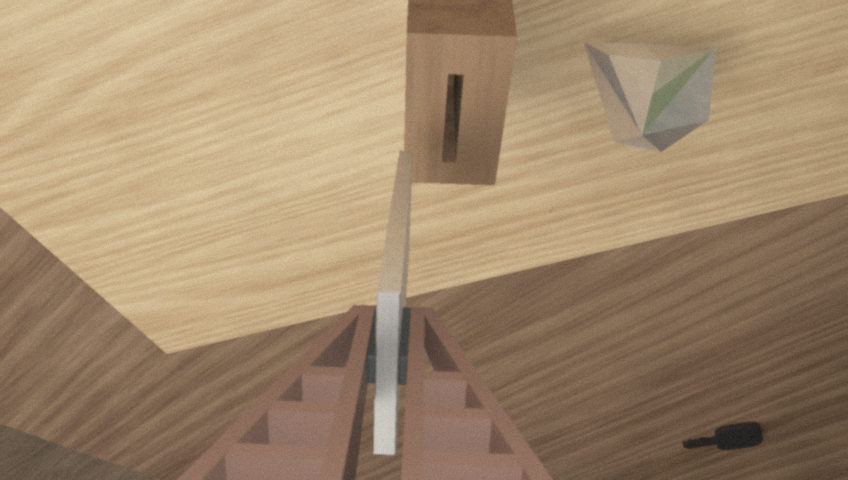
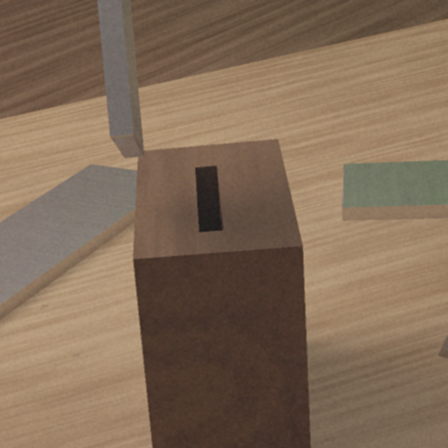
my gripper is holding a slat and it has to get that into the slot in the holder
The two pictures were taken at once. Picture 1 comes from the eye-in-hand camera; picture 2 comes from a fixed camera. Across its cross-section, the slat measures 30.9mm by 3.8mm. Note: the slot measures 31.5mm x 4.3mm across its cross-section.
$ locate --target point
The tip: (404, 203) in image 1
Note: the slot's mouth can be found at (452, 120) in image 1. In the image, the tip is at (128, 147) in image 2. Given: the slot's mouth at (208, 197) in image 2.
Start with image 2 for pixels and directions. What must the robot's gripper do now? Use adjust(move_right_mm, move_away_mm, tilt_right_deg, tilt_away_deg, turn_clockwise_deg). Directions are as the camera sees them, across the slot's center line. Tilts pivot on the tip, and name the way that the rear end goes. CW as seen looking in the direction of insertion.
adjust(13.3, 16.3, 0, -27, 0)
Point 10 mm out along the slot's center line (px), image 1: (452, 143)
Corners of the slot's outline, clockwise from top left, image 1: (447, 73), (464, 74), (455, 162), (441, 162)
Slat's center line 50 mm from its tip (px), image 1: (397, 270)
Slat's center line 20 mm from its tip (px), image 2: (117, 30)
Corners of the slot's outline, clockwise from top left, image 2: (194, 167), (217, 165), (223, 230), (198, 232)
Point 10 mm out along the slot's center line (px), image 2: (204, 146)
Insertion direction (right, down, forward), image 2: [0.12, 0.89, 0.44]
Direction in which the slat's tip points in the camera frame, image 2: [0.09, 1.00, -0.01]
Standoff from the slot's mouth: 17.1 mm
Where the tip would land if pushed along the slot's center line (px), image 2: (137, 239)
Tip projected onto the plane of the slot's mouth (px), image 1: (405, 163)

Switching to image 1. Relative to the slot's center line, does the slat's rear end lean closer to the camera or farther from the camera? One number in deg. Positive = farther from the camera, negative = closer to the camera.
-27
